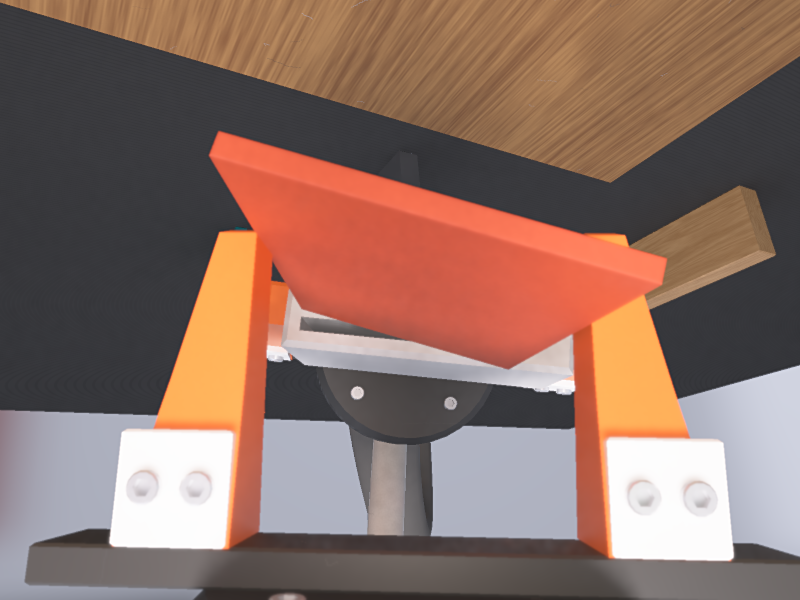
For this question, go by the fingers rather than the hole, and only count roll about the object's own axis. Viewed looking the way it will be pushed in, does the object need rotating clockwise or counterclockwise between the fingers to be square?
counterclockwise
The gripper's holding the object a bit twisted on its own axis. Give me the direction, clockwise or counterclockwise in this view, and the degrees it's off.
Clockwise, 15°
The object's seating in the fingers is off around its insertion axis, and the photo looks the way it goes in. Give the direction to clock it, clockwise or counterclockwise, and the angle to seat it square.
counterclockwise, 15°
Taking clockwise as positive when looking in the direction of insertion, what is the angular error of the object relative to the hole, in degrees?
10°
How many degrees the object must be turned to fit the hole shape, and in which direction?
10° counterclockwise
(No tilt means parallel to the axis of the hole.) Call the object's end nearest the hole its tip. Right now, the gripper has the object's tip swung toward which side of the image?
Left
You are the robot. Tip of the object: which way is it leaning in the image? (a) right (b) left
b
